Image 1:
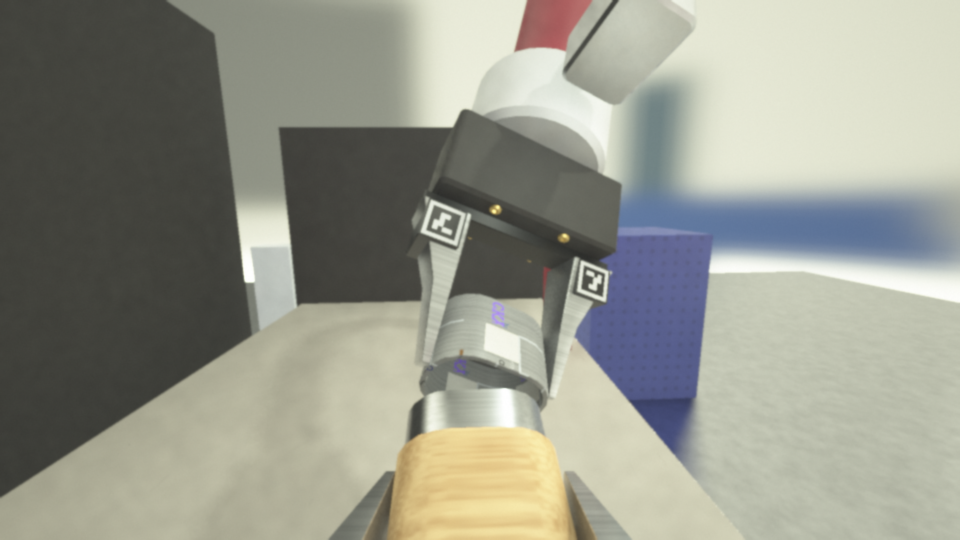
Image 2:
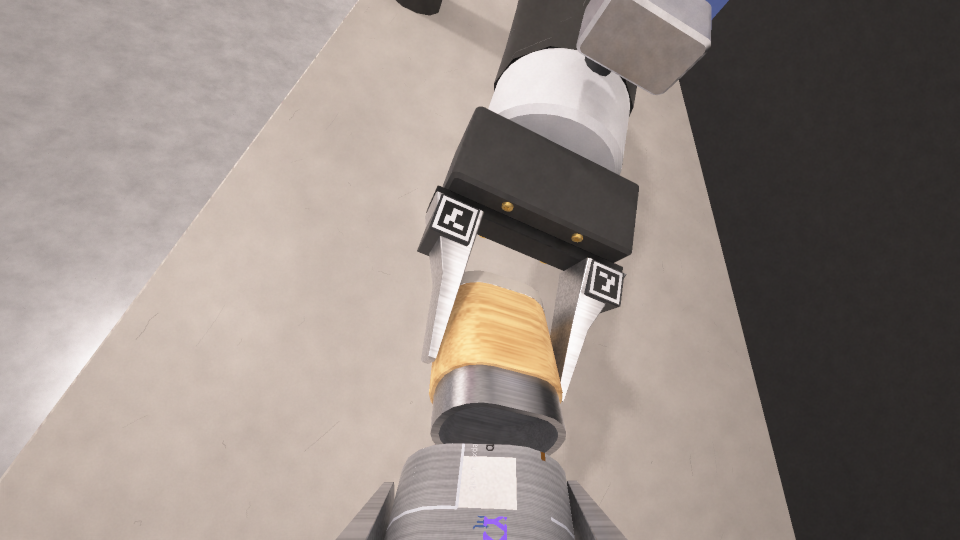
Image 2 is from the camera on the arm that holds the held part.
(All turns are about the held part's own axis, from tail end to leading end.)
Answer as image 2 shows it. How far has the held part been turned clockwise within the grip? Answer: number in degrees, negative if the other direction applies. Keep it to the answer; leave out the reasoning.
-3
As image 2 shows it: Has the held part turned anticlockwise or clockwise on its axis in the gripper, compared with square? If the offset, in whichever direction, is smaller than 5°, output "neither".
neither
